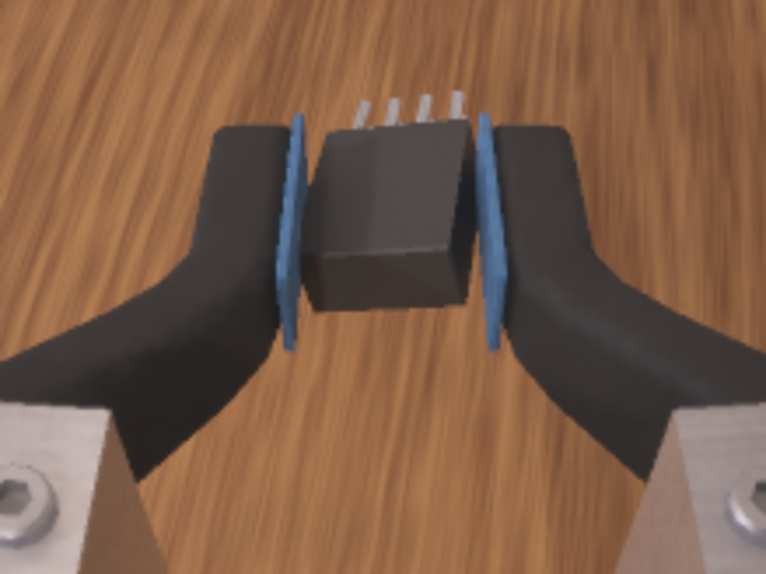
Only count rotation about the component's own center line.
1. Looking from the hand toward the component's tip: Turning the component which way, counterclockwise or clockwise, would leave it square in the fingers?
Clockwise

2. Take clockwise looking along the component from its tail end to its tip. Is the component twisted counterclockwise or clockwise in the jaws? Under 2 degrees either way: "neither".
Counterclockwise
